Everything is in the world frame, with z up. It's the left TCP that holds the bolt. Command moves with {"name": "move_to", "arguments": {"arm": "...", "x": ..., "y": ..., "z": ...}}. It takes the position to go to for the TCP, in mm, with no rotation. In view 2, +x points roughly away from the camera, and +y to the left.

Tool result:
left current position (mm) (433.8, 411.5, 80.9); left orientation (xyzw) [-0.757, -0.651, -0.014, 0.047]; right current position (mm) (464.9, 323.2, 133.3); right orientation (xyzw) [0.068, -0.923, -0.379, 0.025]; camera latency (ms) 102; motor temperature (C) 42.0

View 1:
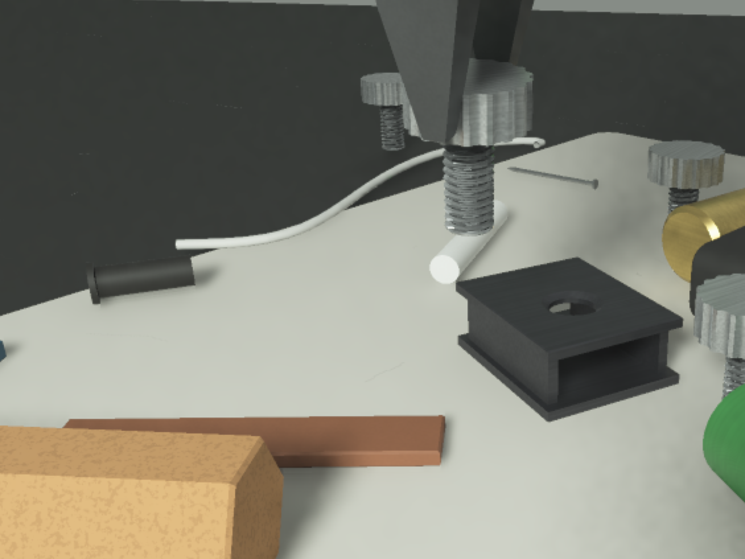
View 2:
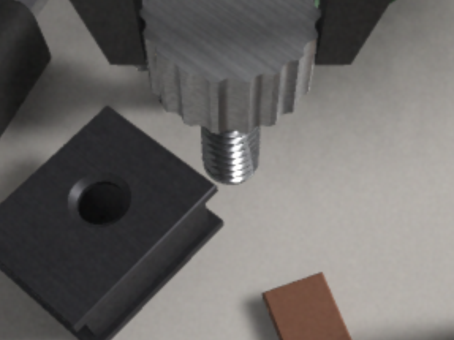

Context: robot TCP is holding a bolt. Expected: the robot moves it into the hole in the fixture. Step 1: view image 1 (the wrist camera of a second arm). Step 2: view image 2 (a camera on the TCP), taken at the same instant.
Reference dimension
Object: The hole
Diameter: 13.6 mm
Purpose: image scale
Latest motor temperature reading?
42.0 C
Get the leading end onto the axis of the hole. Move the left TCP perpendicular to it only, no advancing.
{"name": "move_to", "arguments": {"arm": "left", "x": 454.4, "y": 447.0, "z": 80.9}}
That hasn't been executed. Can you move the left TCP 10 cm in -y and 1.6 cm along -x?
{"name": "move_to", "arguments": {"arm": "left", "x": 417.8, "y": 311.5, "z": 80.9}}
